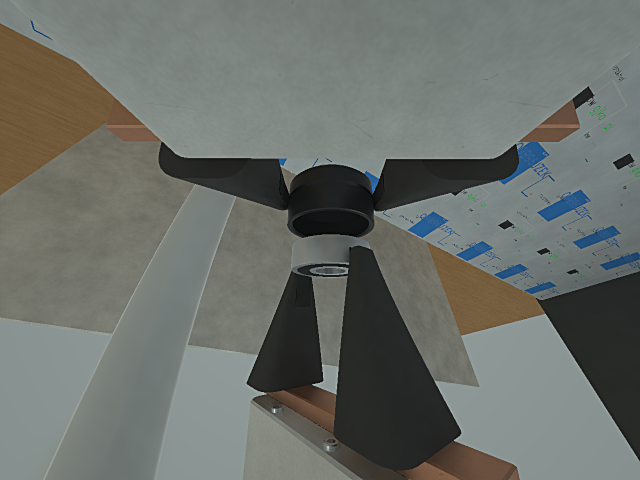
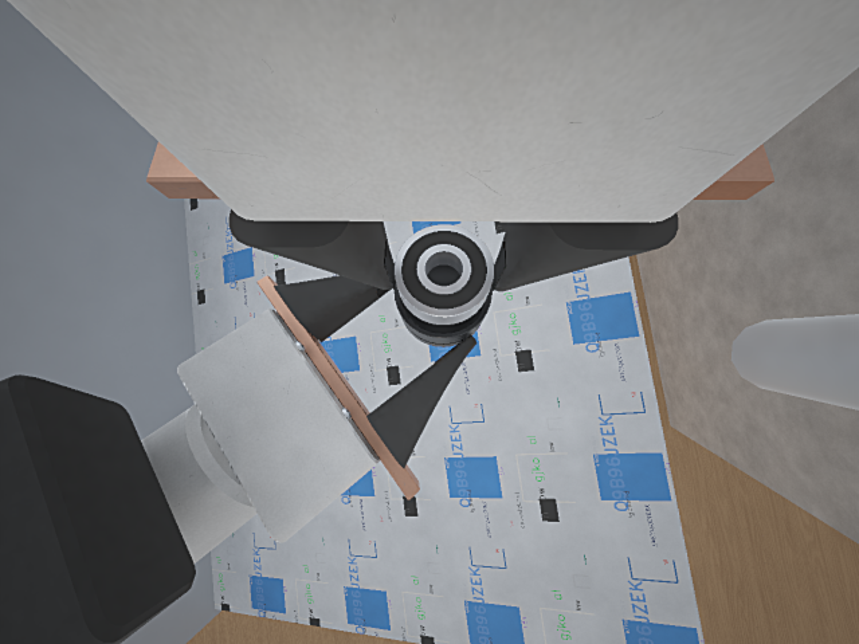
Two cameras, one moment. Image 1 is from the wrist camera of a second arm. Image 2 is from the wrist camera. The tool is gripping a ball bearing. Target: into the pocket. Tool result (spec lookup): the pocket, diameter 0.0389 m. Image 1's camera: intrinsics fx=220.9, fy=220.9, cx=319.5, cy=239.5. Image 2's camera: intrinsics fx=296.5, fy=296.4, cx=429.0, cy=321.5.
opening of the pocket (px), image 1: (330, 228)
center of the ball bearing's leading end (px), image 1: (330, 247)
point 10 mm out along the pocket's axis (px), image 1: (330, 246)
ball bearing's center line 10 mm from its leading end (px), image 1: (330, 267)
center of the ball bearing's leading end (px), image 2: (443, 280)
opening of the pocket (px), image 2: (443, 290)
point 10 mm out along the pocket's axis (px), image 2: (443, 281)
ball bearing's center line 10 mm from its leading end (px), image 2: (443, 270)
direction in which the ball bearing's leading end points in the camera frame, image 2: [0.03, 0.26, 0.97]
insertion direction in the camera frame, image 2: [0.03, 0.26, 0.97]
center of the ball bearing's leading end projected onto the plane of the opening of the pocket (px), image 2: (443, 289)
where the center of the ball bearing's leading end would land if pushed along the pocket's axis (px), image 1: (330, 228)

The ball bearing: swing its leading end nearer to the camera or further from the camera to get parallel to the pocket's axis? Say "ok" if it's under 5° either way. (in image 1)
ok

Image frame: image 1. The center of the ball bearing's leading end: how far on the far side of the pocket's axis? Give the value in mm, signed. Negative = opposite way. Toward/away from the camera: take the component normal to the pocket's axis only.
+0.1
